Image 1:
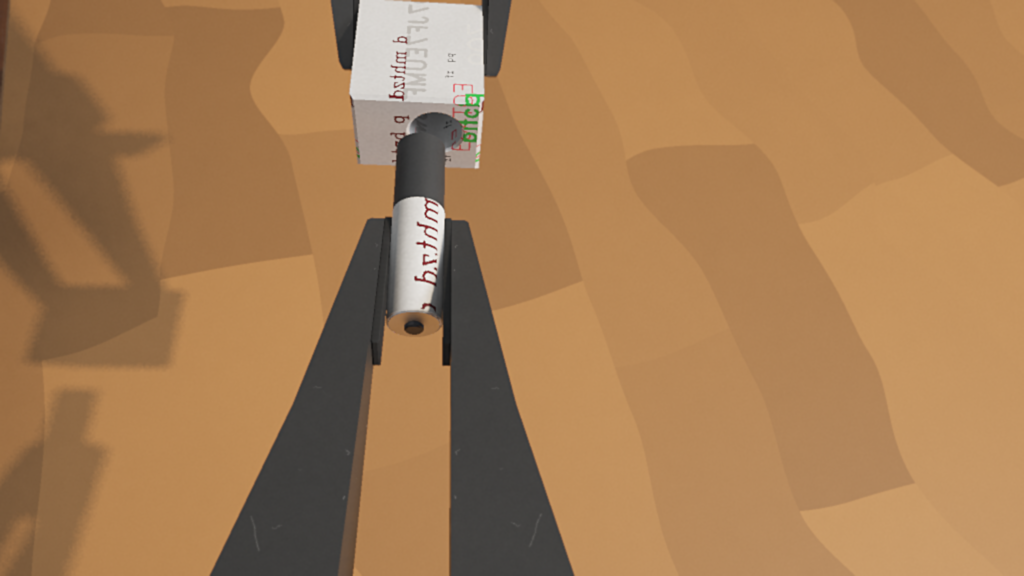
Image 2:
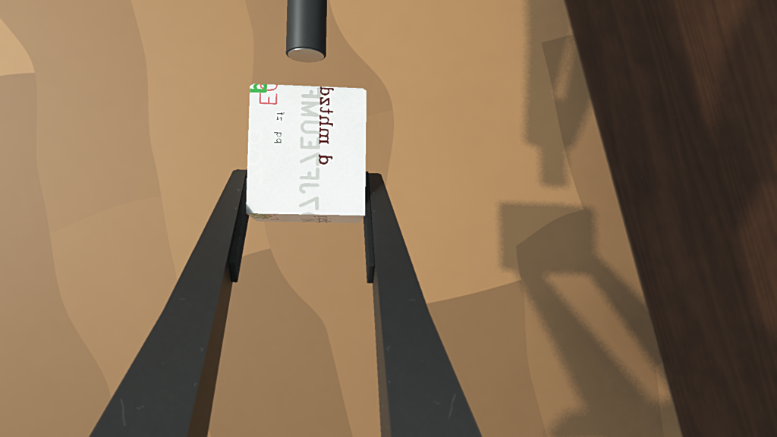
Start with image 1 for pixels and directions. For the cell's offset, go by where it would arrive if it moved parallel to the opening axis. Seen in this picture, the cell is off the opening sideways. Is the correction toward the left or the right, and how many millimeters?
Toward the right, 3.1 mm
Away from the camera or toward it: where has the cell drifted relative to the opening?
Toward it
